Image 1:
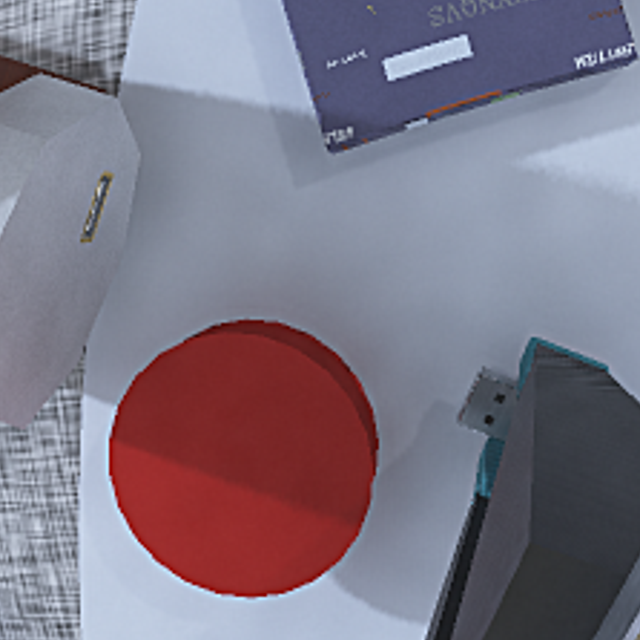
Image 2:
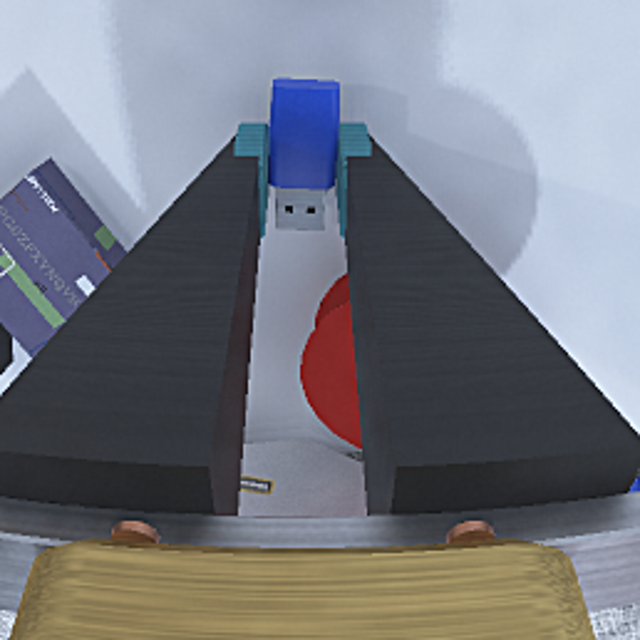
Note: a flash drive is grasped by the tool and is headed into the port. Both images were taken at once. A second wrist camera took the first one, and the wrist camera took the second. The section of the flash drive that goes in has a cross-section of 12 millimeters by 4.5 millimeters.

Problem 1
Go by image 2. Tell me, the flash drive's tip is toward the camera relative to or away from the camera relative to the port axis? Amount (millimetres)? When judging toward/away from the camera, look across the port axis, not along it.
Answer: 9 mm away
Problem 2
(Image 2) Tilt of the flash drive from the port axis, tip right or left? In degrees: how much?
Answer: 2° left
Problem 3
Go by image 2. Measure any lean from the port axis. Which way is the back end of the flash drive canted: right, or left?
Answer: It's canted right.
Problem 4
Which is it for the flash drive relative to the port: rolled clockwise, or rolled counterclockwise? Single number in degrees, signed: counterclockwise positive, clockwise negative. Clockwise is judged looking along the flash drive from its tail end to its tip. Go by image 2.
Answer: 12
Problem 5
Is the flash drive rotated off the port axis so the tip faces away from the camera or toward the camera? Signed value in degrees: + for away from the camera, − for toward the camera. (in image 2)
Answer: 1
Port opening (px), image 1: (96, 207)
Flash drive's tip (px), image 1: (468, 394)
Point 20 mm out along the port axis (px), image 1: (187, 239)
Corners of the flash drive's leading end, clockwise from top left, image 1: (480, 365), (480, 373), (457, 423), (458, 414)
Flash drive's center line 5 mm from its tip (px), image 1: (491, 403)
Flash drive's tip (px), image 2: (299, 226)
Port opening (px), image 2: (250, 484)
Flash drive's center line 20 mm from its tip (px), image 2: (302, 151)
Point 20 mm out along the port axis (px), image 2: (248, 436)
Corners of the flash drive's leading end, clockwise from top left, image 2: (275, 221), (322, 223), (323, 231), (274, 229)
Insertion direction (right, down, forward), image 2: [-0.01, 0.94, 0.35]
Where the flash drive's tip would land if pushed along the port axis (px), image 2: (296, 464)
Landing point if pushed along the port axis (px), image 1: (101, 259)
